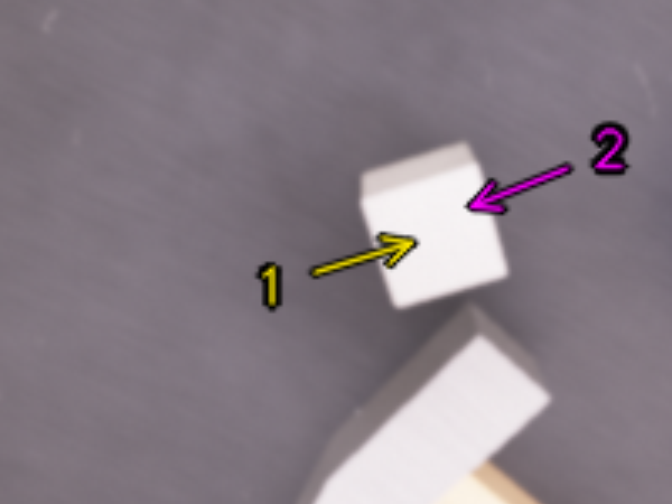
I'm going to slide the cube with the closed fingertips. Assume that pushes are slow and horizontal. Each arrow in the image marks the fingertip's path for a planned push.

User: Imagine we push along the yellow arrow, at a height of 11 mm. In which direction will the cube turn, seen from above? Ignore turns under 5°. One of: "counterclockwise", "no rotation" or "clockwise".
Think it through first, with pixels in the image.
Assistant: The push goes from (314, 272) to (411, 243).
In the image, it goes mostly right.
The center of mass is at (431, 222).
The push's line passes below the center of mass.
Pushing right, below the center of mass, turns it counterclockwise.
Answer: counterclockwise
